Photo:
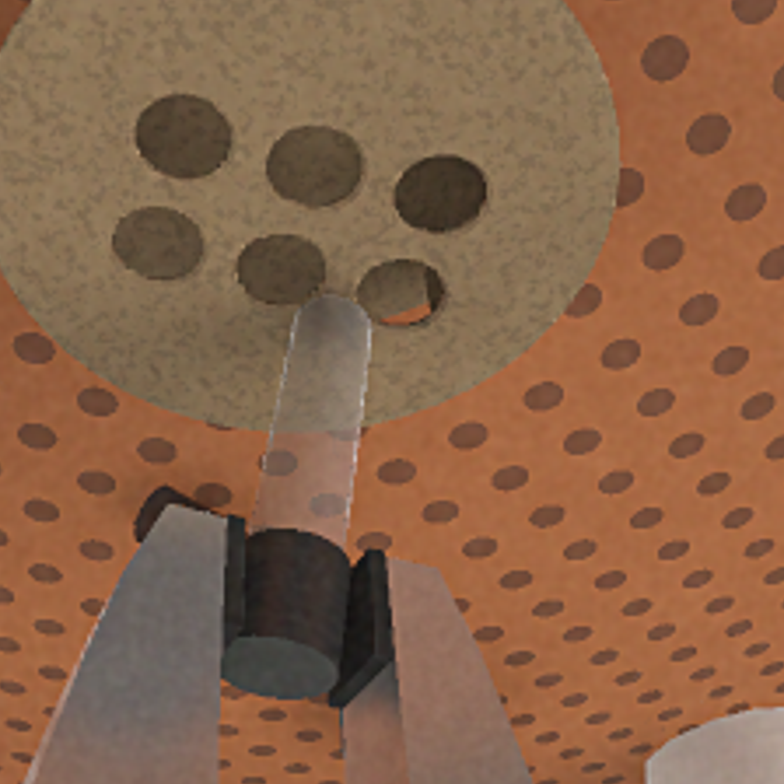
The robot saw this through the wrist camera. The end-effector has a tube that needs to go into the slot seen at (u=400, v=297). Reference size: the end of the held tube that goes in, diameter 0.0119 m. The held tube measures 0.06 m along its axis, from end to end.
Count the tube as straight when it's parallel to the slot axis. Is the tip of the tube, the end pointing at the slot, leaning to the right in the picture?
Yes
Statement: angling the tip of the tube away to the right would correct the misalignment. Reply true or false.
false
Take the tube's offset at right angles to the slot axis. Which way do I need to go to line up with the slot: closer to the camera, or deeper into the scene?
Closer to the camera.
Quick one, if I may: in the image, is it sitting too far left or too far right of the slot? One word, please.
left
